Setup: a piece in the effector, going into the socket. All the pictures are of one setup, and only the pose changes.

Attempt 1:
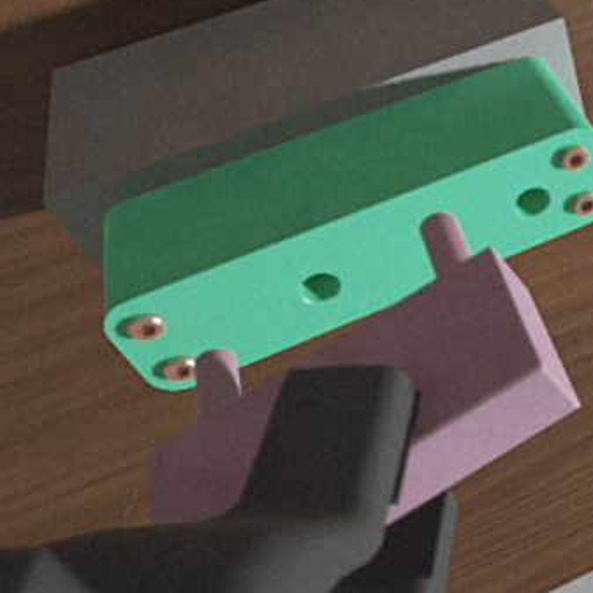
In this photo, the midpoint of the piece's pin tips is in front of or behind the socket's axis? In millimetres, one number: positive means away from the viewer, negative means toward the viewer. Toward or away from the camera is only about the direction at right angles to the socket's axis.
-9.9
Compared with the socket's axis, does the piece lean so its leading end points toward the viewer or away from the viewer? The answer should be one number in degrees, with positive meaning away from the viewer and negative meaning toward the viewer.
-1.7
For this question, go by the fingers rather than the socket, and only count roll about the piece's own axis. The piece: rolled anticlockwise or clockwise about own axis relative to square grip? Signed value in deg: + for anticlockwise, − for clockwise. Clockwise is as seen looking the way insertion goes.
18.6
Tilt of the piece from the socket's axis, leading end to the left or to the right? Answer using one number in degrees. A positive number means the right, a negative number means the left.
1.4
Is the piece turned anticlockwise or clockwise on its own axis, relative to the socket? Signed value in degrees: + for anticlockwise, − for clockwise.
14.3
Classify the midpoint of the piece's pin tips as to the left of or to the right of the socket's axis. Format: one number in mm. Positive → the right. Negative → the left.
-17.2

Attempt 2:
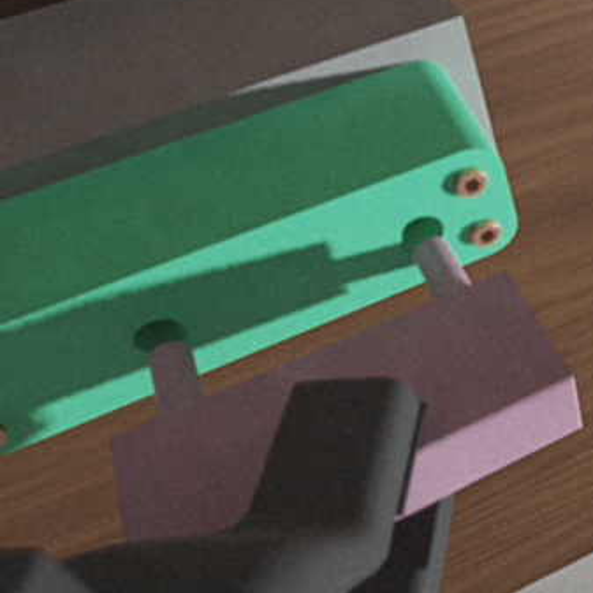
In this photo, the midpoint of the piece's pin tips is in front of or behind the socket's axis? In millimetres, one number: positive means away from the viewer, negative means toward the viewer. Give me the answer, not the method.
2.6
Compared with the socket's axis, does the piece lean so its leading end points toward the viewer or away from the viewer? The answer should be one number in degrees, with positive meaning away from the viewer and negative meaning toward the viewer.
0.8
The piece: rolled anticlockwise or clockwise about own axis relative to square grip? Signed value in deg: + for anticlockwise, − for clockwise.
0.1
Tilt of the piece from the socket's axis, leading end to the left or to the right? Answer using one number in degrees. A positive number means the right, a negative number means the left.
-2.3
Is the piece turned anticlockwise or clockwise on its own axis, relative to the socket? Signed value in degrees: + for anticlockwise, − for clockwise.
-2.3
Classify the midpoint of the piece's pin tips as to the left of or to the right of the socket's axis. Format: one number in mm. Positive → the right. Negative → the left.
0.6

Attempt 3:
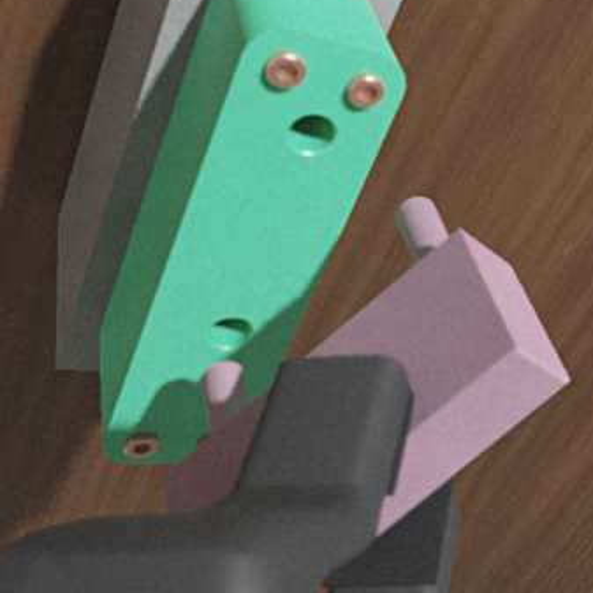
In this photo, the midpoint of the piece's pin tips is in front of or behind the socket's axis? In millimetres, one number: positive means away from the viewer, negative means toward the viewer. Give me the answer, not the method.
4.4
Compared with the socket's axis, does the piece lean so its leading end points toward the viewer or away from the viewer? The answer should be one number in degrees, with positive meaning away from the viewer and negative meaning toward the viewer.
-1.3
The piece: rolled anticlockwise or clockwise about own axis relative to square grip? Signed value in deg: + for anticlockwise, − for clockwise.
28.4
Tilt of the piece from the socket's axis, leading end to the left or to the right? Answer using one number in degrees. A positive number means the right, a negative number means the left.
-0.8
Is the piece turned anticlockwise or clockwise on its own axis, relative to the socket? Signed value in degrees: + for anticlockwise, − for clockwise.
-25.8
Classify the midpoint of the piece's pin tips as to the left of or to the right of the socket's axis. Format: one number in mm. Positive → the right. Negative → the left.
4.6

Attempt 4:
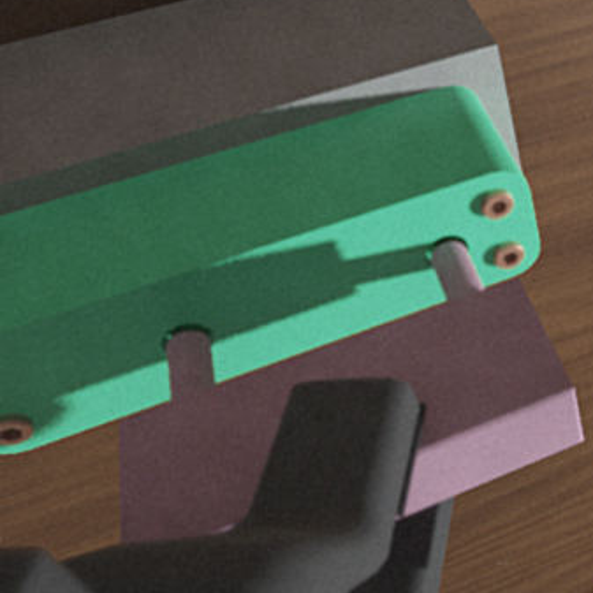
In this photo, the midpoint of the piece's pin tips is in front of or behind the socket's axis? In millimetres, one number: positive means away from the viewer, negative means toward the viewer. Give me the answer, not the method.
0.0
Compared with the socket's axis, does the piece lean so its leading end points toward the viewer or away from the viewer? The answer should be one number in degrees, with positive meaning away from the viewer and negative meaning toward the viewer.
0.0
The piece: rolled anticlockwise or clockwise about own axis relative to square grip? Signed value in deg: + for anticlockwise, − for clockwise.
0.0
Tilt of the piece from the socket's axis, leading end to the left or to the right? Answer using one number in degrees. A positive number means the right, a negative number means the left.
0.0
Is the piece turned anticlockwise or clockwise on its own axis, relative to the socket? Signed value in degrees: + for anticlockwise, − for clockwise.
0.0
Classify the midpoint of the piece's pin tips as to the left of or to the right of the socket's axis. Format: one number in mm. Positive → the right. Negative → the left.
0.0

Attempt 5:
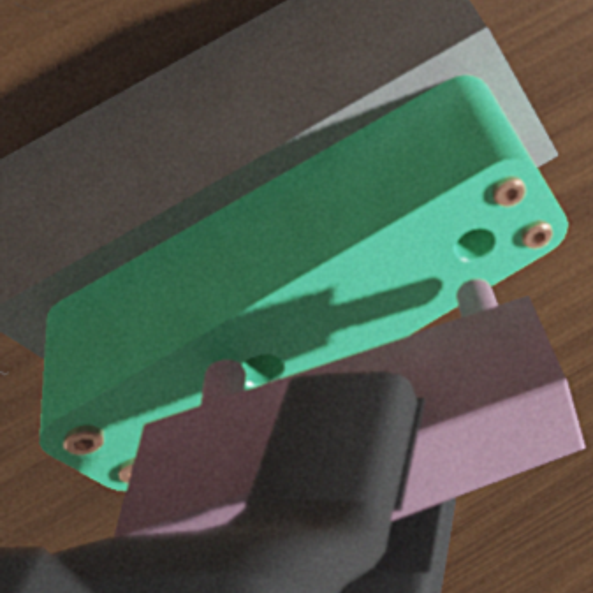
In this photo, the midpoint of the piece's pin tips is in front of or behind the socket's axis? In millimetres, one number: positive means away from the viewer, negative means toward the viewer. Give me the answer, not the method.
1.1
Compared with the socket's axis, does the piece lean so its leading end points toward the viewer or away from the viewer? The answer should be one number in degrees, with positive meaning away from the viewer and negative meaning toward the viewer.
15.0
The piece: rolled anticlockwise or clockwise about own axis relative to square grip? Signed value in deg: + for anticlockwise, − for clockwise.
1.6
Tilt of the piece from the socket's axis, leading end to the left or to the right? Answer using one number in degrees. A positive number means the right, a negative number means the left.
5.0
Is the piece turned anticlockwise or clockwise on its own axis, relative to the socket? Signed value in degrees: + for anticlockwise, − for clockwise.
-14.9
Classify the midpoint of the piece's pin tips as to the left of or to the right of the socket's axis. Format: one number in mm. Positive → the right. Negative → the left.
-3.4
